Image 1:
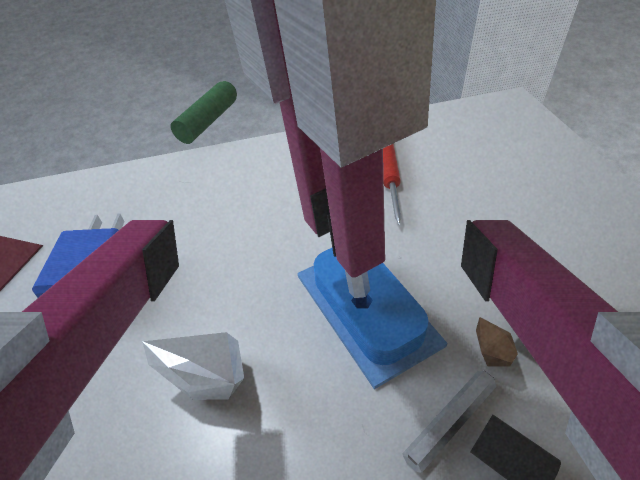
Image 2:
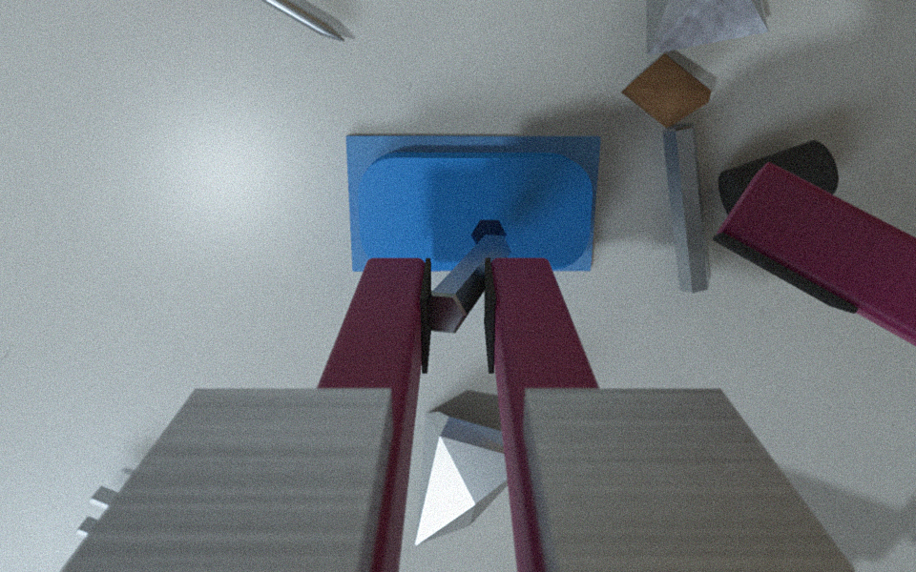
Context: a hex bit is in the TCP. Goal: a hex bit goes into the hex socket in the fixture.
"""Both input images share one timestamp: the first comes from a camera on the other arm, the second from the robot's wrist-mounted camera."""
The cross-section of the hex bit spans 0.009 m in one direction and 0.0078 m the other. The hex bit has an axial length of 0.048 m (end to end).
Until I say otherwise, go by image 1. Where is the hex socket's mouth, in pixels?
[362, 300]

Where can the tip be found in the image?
[359, 292]

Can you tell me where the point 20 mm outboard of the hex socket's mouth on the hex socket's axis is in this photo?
[362, 272]

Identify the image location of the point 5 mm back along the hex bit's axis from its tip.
[358, 283]

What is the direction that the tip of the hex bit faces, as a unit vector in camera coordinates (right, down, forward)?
[0.19, 0.83, 0.53]

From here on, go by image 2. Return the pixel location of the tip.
[494, 249]

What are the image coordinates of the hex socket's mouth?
[488, 235]

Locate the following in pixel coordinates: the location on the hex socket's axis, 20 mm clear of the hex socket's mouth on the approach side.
[495, 255]

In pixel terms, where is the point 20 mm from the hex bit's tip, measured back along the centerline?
[476, 271]

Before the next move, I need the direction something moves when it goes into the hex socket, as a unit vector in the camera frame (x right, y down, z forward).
[-0.03, -0.32, 0.95]

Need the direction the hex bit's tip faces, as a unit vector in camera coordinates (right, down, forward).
[0.25, -0.30, 0.92]

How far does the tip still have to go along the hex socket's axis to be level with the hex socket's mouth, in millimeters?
8 mm

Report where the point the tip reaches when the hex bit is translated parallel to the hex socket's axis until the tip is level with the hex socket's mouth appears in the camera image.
[491, 241]

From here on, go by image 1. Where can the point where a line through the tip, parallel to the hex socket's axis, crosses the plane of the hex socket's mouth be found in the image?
[359, 303]

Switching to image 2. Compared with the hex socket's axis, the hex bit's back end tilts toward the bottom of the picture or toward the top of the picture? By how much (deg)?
0°

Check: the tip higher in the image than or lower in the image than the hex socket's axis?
Lower

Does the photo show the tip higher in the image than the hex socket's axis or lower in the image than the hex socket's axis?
Lower

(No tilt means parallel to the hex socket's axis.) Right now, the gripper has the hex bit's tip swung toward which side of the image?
Right

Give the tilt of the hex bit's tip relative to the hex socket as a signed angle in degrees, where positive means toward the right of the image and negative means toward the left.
+16°
